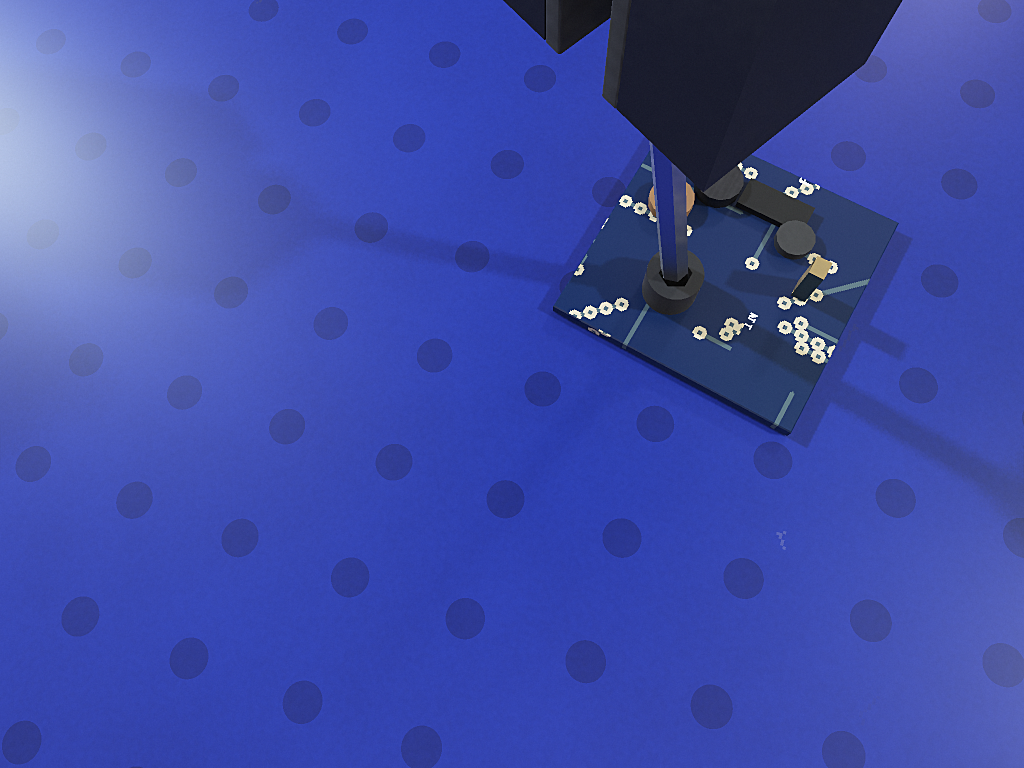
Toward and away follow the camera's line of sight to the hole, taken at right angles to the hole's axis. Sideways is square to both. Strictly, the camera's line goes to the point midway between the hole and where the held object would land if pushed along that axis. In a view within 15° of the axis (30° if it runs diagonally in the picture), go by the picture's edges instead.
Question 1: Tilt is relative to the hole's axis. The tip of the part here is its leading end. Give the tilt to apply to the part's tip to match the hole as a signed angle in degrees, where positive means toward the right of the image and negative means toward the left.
-12°

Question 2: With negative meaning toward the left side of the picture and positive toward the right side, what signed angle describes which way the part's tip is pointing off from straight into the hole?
+12°

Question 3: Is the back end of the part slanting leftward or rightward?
It slants leftward.

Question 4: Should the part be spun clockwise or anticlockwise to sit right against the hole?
anticlockwise

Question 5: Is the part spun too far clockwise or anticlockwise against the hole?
clockwise

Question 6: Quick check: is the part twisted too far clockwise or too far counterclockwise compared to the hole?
clockwise
